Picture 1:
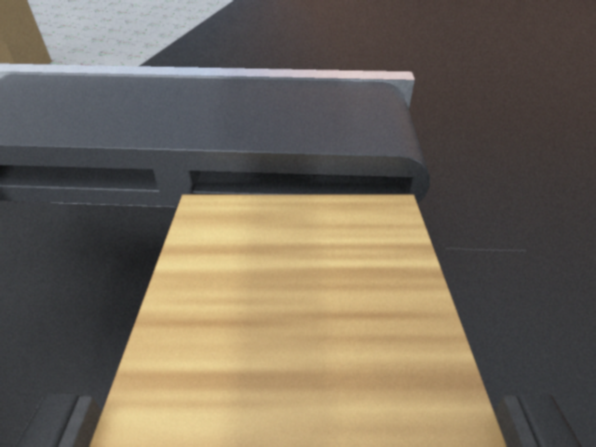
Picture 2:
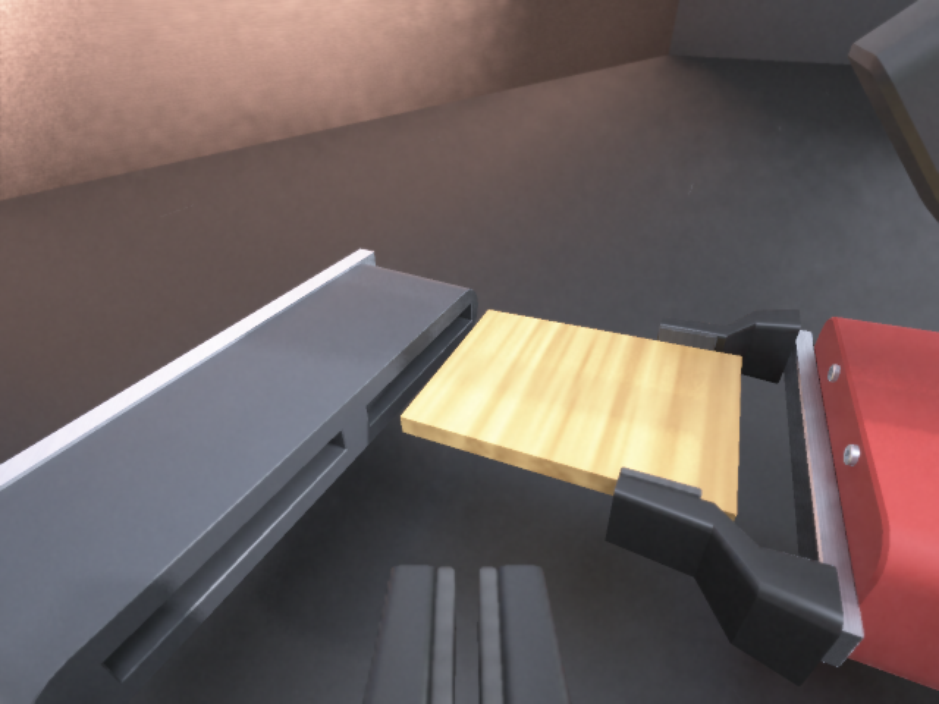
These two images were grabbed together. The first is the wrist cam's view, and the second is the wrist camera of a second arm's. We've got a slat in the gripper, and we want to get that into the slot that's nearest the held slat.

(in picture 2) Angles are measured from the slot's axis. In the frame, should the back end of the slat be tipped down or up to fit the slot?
down
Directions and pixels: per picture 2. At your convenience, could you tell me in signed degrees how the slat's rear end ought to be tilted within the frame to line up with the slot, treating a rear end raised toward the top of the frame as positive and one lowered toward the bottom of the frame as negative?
-4°
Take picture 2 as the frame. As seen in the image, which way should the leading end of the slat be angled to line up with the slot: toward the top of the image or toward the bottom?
top
